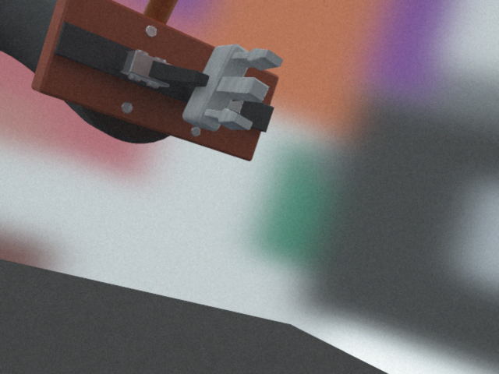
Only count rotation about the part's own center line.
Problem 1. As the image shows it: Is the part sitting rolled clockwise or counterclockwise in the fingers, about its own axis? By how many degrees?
8.5 deg clockwise
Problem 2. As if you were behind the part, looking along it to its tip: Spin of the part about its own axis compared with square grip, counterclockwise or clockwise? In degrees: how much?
8.5 deg counterclockwise
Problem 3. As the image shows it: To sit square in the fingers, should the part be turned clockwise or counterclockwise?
Counterclockwise
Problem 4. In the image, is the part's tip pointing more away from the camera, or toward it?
Toward
